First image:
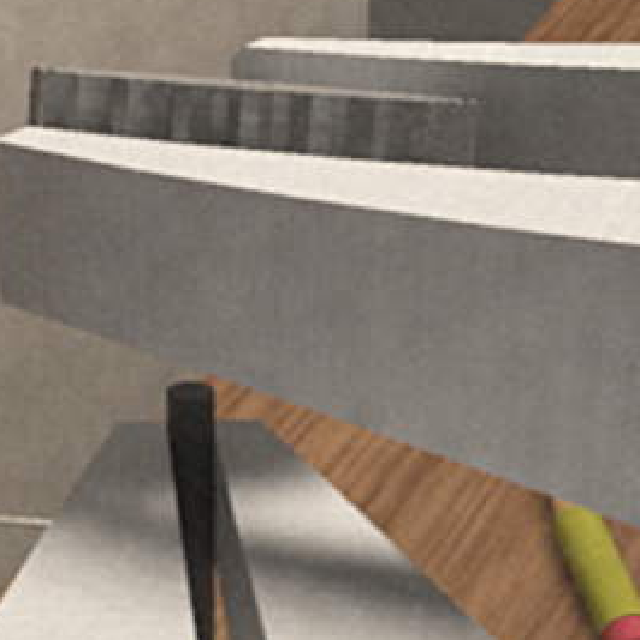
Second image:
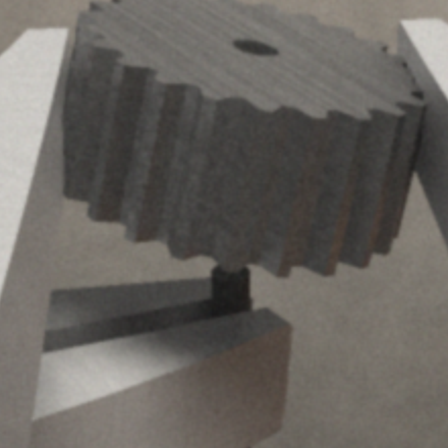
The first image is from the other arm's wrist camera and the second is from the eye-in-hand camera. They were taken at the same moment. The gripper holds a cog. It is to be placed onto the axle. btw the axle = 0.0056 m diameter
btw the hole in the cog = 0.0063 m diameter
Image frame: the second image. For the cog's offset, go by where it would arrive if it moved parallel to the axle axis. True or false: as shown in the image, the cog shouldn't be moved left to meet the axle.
True
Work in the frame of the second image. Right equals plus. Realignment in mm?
0.6 mm
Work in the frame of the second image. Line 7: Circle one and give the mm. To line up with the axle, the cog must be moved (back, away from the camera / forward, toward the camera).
Back, away from the camera, 6.2 mm
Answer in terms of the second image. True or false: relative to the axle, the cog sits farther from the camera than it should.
False
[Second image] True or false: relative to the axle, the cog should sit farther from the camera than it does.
True
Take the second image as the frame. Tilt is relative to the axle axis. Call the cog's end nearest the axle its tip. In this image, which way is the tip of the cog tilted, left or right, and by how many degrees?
Left, 12 degrees
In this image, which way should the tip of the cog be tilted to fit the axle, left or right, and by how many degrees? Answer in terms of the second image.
Right, 12 degrees
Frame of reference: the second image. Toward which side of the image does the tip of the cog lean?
Left
